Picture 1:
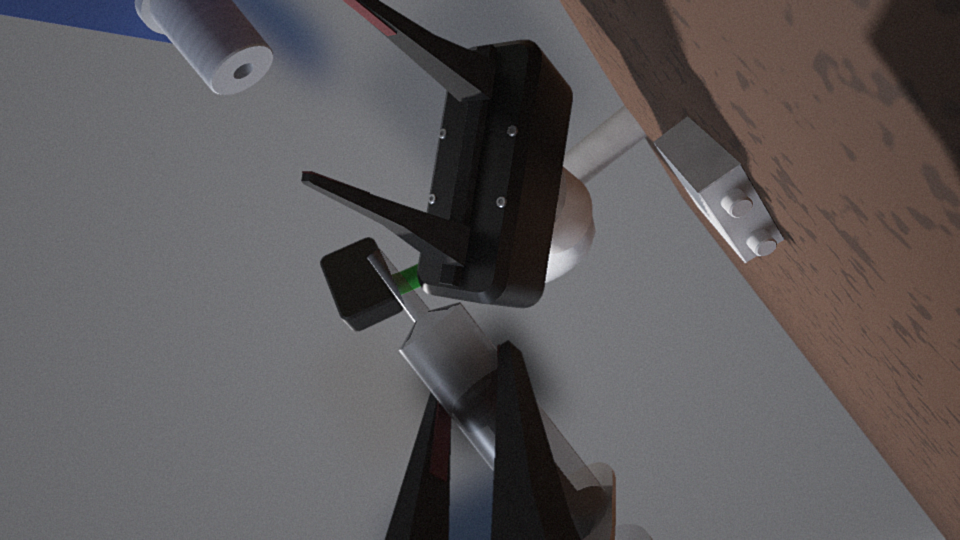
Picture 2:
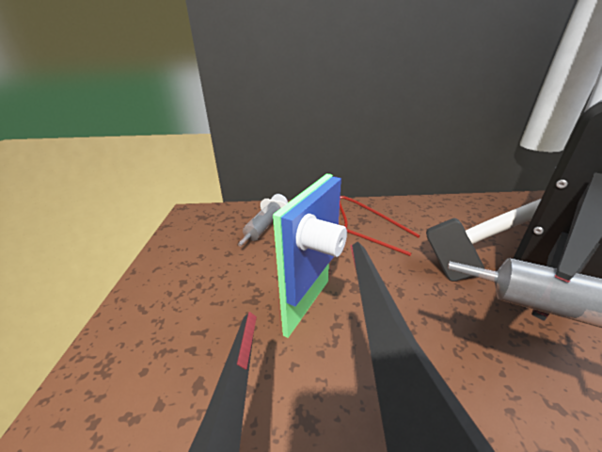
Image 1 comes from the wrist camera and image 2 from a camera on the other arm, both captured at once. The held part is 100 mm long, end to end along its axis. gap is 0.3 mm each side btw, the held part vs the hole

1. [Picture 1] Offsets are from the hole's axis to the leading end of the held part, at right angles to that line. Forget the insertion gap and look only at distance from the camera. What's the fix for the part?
Move it away from the camera.
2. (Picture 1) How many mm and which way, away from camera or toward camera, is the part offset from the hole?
2.8 mm toward the camera.
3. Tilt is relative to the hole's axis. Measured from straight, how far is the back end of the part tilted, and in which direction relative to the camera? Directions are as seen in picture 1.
3°, toward the camera
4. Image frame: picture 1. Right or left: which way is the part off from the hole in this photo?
It's off to the left.
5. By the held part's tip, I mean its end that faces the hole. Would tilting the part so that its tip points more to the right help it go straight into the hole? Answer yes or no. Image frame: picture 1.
no
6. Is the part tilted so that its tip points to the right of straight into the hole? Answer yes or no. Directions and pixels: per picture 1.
yes
